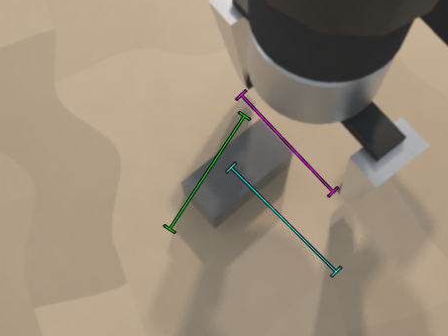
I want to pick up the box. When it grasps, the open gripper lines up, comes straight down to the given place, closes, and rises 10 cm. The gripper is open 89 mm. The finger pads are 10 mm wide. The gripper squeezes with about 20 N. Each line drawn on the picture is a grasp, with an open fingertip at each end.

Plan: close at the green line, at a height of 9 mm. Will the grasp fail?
Yes
